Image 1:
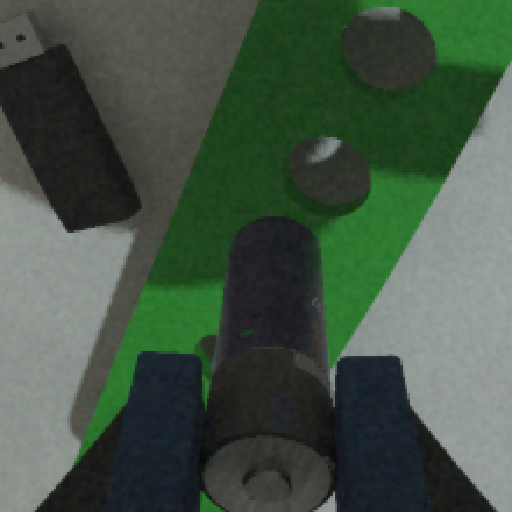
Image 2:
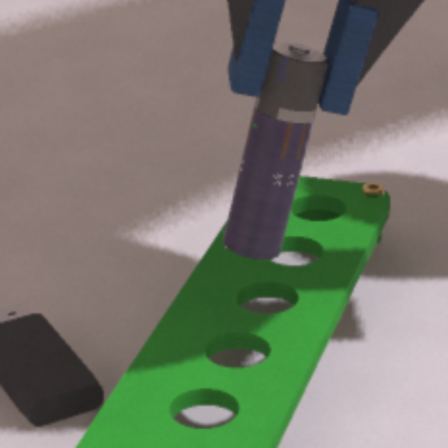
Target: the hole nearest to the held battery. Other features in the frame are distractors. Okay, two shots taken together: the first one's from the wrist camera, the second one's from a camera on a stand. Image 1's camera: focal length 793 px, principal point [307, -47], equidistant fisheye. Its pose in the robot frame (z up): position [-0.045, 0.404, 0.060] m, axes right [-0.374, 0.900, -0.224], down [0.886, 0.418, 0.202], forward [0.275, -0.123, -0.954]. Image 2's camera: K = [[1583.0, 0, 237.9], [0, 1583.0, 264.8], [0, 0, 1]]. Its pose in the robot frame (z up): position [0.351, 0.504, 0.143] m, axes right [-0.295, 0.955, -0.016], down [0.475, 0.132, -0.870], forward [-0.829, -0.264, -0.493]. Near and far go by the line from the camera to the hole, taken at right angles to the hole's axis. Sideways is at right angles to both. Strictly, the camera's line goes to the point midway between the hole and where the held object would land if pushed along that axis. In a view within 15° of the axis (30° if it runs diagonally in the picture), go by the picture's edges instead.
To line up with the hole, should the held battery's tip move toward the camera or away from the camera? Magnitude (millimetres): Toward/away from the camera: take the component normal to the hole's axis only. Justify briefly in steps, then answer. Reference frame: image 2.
Image 2: leading end at [251, 248], hole at [267, 297]
Image 1: leading end at [275, 254], hole at [326, 178]
Let g be the gap along the axis, d the offset away from image 2's camera, and s the offset to the right in image 2
s ≈ -3.8 mm
In image 2 it looks 12.0 mm out along the axis: 0.86 g + 0.51 d = 12.0
In image 1 it looks 14.4 mm out along the axis: 0.5 g - 0.84 d - 0.22 s = 14.4
Solving: g = 17.4 mm, d = -5.8 mm
Answer: Away, 5.8 mm
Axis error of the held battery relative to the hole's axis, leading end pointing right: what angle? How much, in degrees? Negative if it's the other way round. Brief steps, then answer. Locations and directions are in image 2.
Leading end at [251, 248]
50 mm back along its center line: [298, 51]
If it were straight, that would be at [248, 54]
The difference has a component of 50.9 px right
At about 4.39 px/mm, that's 50.9 / 4.39 = 11.6 mm
Its tail end leans asin(11.6 / 50) = 13° that way, so its leading end points left
Answer: -13
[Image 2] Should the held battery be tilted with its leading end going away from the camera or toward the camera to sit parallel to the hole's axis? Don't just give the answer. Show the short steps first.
If it were straight, the held battery would be seen about 61° from end-on
It's seen about 68° from end-on
Its tail end leans 68 - 61 = 7° away from the camera, so its leading end points toward the camera
Answer: Away
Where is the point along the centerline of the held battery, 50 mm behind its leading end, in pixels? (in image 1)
[267, 480]
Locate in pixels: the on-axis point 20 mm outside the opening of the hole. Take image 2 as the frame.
[266, 227]
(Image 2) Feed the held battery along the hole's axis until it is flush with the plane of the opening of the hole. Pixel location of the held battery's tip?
[251, 309]
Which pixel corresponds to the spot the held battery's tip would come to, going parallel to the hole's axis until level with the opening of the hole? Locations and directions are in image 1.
[301, 202]
